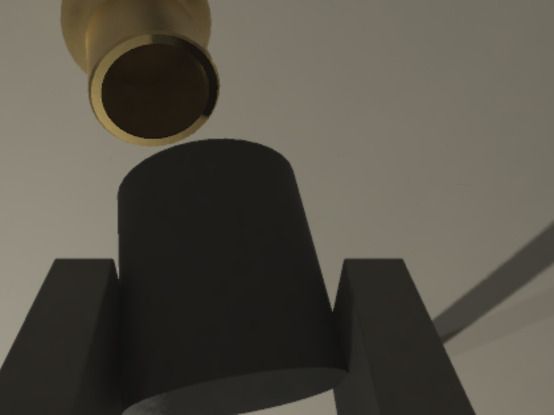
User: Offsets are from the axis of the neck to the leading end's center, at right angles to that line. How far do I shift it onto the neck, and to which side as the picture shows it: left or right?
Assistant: 3.1 mm to the left
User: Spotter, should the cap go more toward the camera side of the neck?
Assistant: Yes
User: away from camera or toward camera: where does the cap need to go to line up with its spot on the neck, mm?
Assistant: toward camera, 9.2 mm
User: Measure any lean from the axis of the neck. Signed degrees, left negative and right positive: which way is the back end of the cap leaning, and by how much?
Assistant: -8°
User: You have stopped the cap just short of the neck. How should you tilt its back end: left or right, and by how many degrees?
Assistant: Right, 8°
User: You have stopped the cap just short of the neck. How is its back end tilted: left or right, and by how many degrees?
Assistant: Left, 8°
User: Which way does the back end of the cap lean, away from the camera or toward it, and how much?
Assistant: Away from the camera, 15 degrees.
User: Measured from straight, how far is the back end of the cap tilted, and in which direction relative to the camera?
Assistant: 15°, away from the camera
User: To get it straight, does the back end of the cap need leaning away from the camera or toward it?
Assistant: Toward the camera
